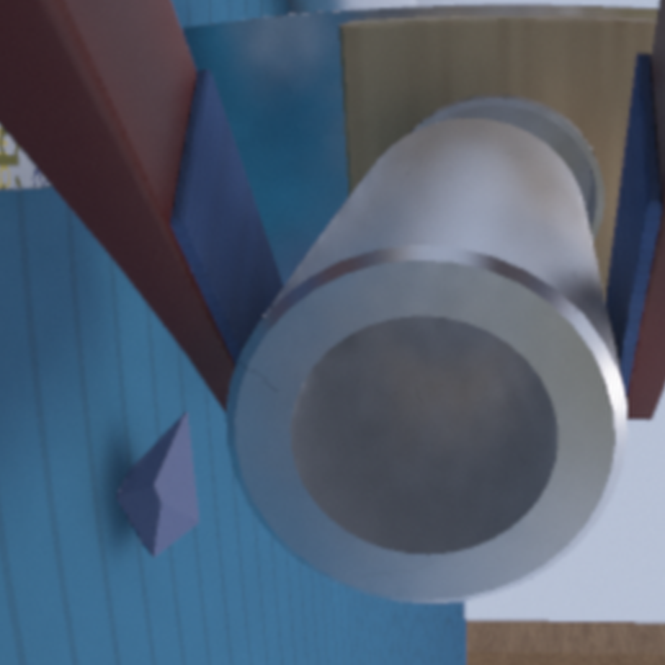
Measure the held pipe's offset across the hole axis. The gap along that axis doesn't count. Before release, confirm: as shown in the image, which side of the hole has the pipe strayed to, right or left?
Left
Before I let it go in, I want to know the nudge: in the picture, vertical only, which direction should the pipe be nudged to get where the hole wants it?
Down
